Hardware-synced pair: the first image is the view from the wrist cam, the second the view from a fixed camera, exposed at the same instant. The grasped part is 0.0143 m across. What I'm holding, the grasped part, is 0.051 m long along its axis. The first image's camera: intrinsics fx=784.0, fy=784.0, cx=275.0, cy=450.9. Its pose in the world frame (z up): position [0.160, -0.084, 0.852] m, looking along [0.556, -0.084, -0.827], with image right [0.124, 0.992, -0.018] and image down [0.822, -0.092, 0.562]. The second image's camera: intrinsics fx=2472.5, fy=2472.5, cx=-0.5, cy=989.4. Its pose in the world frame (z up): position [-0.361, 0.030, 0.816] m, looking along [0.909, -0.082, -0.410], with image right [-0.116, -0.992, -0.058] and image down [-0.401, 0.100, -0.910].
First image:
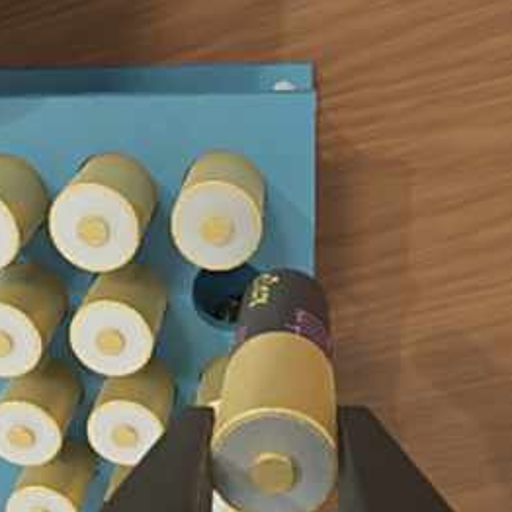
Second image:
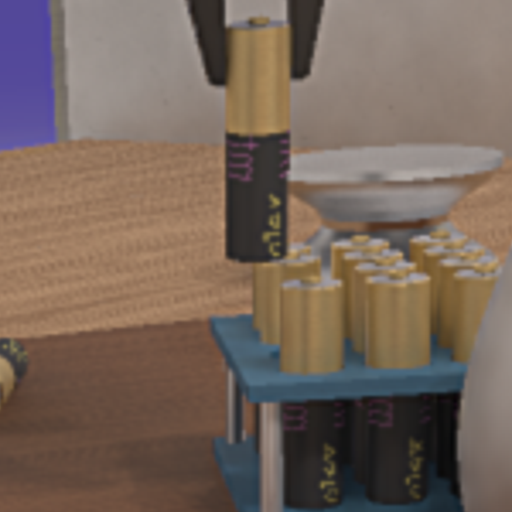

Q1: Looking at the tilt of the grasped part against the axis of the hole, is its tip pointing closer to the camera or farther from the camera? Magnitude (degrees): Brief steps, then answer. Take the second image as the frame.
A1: If it were straight, the grasped part would be seen about 82° from end-on
It's seen about 78° from end-on
Its back end leans 82 - 78 = 4° closer to the camera, so its tip points farther from the camera
Answer: farther, 4°
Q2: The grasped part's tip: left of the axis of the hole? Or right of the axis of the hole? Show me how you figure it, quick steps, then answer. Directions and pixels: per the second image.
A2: Tip at [256, 256], hole at [301, 353]
Gap along the axis ≈ 23.6 mm
Pushed straight in, it lands at [257, 361]
Its miss has a component of 43.2 px left
Scale that way ≈ 4.31 px/mm
Offset = 43.2 / 4.31 = 10.0 mm
Answer: left
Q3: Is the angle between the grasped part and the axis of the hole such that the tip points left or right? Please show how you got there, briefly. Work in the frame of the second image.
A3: Tip at [256, 256]
50 mm back along its center line: [258, 23]
If it were straight, that would be at [252, 22]
The difference has a component of 6.0 px right
At about 4.59 px/mm, that's 6.0 / 4.59 = 1.3 mm
Its back end leans asin(1.3 / 50) = 1° that way, so its tip points left
Answer: left
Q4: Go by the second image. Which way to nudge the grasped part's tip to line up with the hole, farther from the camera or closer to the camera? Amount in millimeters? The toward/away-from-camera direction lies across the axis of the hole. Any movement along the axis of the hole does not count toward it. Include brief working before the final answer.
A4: The second image: tip at [256, 256], hole at [301, 353]
The first image: tip at [285, 310], hole at [230, 296]
Let g be the gap along the axis, d the offset away from the second image's camera, and s the offset to the right in the second image
s ≈ -10.0 mm
In the second image it looks 21.7 mm out along the axis: 0.98 g + 0.18 d = 21.7
In the first image it looks 0.7 mm out along the axis: 0.4 g + 0.91 d + 0.08 s = 0.7
Solving: g = 23.8 mm, d = -8.8 mm
Answer: farther, 8.8 mm
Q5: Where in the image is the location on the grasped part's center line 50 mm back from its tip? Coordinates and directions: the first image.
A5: [273, 469]
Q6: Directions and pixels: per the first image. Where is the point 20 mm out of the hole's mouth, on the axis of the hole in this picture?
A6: [222, 342]
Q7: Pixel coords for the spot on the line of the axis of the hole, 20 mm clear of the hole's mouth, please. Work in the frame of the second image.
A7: [300, 265]
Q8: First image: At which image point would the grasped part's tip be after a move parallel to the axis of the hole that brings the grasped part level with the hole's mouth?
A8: [286, 258]
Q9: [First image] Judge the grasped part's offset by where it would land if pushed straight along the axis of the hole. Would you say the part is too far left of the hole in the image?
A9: No
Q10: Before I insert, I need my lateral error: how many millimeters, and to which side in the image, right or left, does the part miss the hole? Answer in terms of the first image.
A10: 9.9 mm, right
